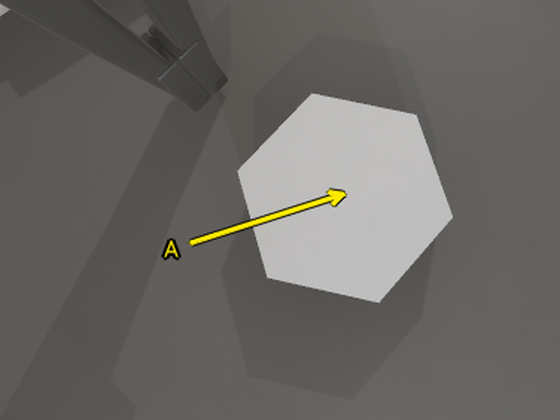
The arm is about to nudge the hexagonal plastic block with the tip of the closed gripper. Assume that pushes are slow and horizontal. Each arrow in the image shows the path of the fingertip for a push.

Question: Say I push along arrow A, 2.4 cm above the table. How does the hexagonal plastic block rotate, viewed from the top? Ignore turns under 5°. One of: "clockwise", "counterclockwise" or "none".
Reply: none
